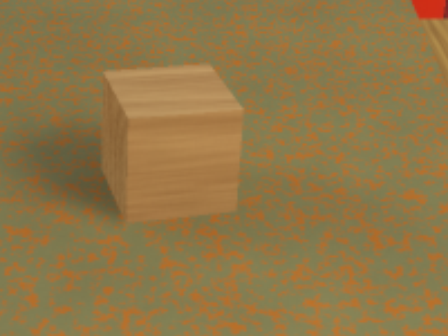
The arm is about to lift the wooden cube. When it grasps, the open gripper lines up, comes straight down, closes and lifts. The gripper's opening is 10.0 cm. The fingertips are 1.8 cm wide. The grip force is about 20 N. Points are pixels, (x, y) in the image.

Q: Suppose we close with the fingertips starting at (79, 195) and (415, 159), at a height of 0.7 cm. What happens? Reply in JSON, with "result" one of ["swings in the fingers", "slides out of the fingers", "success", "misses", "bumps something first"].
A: {"result": "success"}
